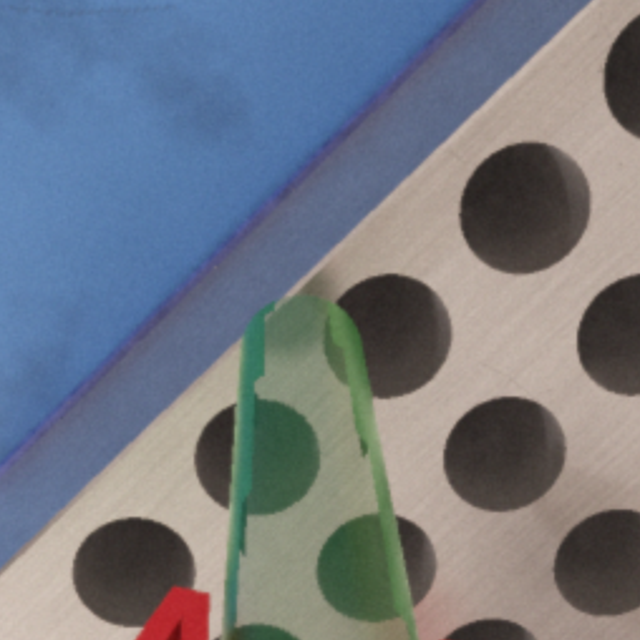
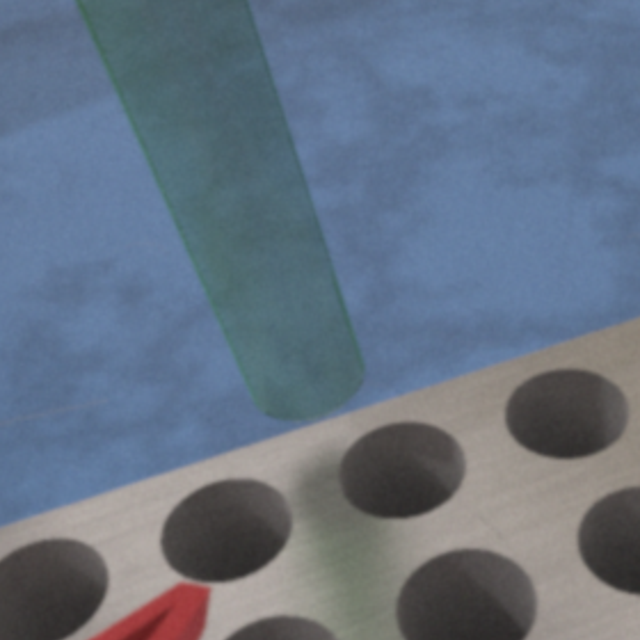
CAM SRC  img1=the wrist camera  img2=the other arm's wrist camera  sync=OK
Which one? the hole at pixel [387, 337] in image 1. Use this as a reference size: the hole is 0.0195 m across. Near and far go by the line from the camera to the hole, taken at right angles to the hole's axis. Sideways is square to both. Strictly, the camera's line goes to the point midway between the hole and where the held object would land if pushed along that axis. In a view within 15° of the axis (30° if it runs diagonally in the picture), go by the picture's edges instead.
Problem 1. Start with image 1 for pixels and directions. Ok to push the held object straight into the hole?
Not yet. Swing the held object's back end 4° right, pivoting on its tip. Shift the held object 12.3 mm right and 7.3 mm away from the camera. Then guide it straight in.
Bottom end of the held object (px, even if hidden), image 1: (301, 351)
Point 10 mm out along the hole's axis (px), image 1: (398, 357)
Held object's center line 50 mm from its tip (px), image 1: (310, 500)
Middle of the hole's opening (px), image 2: (402, 468)
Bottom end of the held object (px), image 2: (309, 383)
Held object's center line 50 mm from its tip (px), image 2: (187, 63)
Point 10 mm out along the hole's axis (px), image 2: (392, 423)
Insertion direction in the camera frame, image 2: [0.06, 0.61, 0.79]
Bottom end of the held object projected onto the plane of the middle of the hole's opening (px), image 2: (325, 438)
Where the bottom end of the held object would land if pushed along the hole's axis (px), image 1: (293, 327)
